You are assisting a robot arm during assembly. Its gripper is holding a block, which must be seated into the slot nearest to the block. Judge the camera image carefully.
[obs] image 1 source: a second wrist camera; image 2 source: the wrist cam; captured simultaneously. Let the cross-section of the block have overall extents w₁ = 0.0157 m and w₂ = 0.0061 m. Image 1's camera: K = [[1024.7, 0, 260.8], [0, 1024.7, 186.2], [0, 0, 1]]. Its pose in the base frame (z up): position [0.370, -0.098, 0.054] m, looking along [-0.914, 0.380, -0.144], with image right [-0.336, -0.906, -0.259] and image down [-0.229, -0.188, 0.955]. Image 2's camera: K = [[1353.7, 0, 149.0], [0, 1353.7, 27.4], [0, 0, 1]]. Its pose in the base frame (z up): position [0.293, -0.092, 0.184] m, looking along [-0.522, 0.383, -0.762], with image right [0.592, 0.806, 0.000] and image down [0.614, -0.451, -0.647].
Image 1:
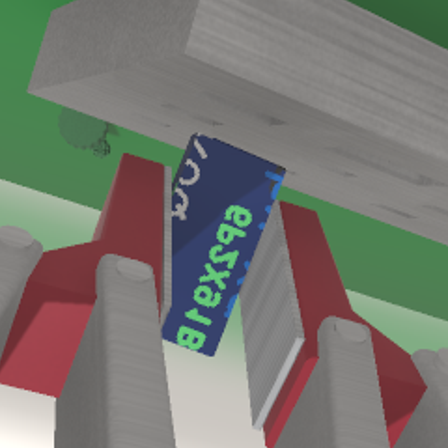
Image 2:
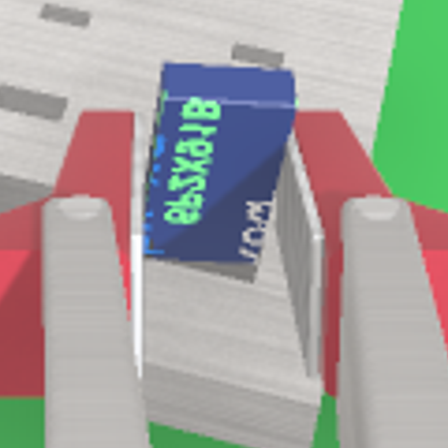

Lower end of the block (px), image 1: [239, 150]
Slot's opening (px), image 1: [239, 108]
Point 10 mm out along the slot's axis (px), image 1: [224, 165]
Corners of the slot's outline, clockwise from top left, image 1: [189, 93], [207, 90], [289, 123], [269, 125]
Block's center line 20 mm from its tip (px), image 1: [194, 264]
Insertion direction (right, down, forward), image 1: [0.26, -0.96, 0.14]
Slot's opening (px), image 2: [202, 249]
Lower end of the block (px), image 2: [196, 244]
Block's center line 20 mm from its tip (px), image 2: [215, 150]
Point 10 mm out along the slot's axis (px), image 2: [204, 211]
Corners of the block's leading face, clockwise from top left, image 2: [138, 222], [253, 228], [255, 265], [138, 259]
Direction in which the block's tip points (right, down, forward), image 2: [-0.10, 0.69, 0.71]
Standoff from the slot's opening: 7.5 mm
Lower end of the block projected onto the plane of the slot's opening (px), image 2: [195, 272]
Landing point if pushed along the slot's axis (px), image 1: [251, 107]
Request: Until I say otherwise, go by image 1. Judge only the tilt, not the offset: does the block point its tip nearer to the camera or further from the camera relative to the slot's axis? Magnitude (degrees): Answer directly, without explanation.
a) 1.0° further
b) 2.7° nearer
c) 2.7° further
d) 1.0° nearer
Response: b
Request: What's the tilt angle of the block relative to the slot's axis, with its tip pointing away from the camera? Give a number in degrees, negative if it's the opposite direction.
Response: -2.7
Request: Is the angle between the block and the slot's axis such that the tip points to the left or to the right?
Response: Right
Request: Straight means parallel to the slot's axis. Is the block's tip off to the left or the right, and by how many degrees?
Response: The right, 6.1°
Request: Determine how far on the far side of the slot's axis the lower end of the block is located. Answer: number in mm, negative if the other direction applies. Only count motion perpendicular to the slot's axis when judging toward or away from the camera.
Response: -3.3
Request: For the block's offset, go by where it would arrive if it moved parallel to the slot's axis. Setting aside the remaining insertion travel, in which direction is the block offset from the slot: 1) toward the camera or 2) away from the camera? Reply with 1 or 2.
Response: 1
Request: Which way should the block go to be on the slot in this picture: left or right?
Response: left
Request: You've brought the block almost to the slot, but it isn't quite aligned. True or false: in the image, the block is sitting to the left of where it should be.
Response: False
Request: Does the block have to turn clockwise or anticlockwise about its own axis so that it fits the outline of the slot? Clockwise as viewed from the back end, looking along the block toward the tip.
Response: Clockwise
